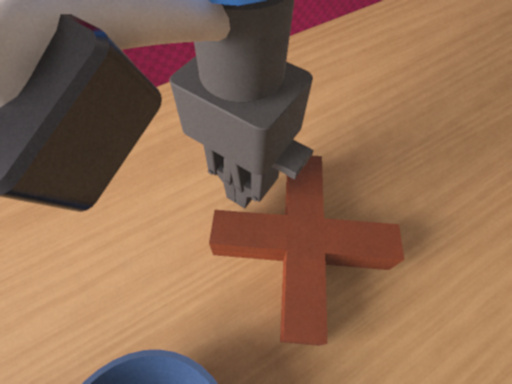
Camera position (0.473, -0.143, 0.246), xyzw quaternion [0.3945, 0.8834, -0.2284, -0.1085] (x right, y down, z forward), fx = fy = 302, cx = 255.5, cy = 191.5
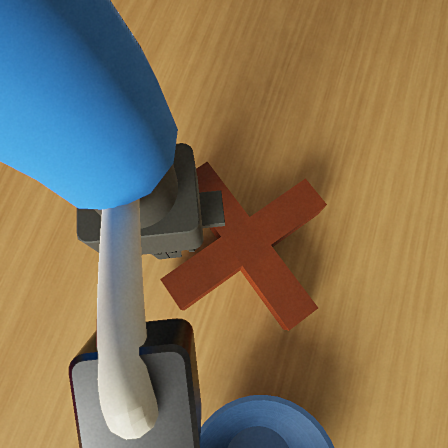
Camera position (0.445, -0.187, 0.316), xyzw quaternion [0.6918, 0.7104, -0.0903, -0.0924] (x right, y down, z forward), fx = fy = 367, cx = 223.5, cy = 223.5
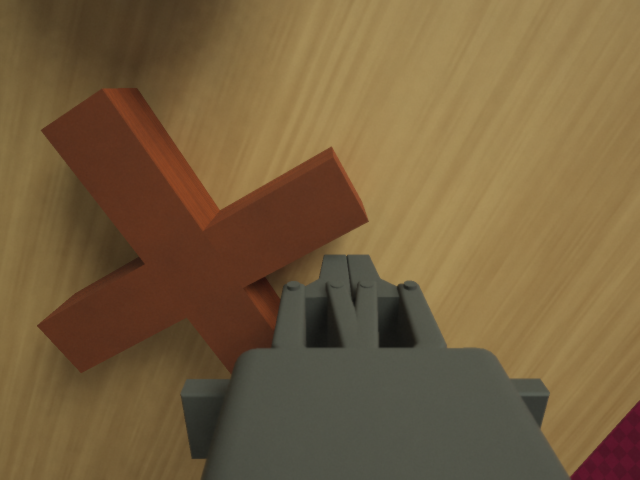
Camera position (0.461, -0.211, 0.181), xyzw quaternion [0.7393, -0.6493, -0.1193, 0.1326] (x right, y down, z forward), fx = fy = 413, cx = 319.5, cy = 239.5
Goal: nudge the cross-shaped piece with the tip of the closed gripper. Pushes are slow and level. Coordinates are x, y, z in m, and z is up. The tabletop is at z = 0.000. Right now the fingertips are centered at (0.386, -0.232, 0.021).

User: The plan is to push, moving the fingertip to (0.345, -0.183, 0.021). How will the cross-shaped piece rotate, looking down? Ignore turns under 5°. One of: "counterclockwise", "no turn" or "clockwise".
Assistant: clockwise

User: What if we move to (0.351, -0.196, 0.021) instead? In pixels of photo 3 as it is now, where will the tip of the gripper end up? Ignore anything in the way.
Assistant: (257, 338)
